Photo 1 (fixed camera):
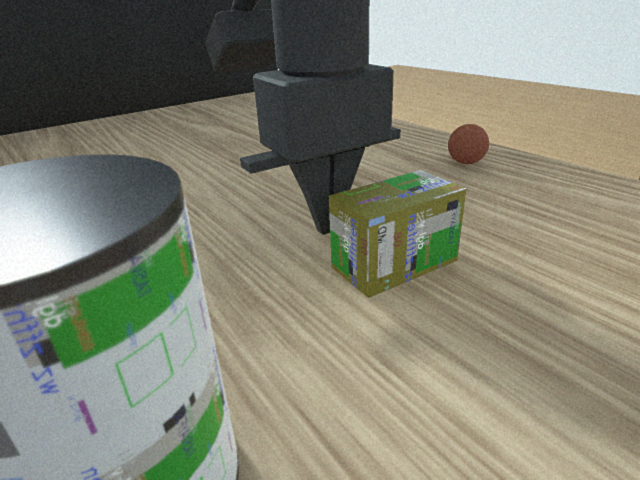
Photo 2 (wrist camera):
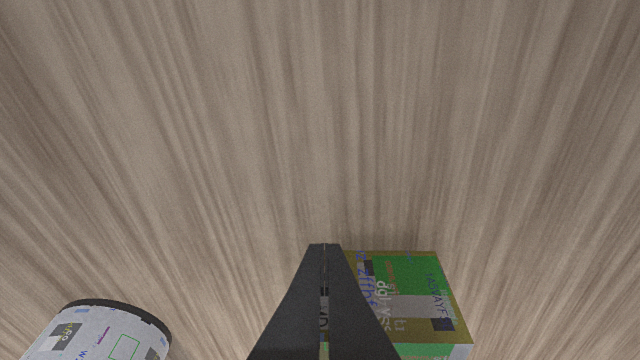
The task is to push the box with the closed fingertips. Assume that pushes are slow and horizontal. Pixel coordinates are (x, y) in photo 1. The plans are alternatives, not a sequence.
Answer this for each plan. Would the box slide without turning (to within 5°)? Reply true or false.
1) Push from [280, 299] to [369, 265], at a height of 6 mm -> true
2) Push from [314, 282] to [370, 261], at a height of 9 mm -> true
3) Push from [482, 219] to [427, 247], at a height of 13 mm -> false
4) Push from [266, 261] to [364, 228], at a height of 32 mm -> true
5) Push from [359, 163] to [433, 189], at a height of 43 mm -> false
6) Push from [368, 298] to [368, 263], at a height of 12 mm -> false
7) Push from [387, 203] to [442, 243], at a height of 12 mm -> false
